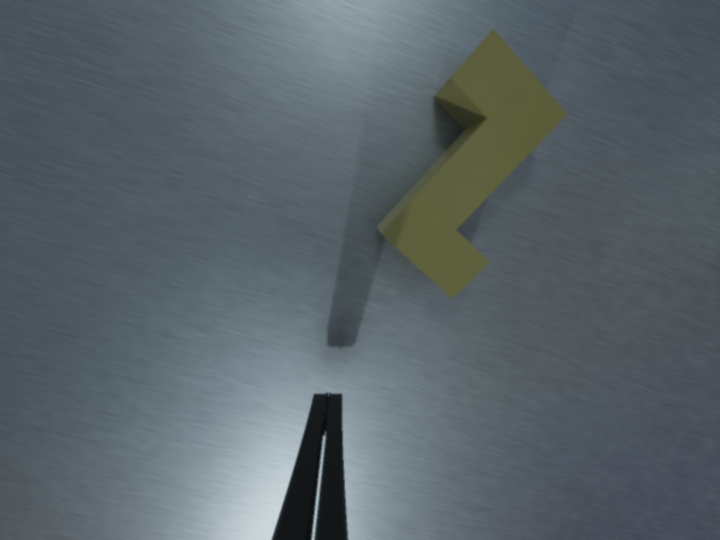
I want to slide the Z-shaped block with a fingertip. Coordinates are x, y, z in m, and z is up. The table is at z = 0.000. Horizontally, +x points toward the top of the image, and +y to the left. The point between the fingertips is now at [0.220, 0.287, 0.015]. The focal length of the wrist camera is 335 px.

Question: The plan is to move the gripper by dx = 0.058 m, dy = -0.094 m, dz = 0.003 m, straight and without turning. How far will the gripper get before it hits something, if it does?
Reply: All the way

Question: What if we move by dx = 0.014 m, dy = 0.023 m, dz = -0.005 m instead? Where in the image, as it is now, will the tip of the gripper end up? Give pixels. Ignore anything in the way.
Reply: [279, 368]

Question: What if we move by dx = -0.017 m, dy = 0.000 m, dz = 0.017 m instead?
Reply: [326, 457]
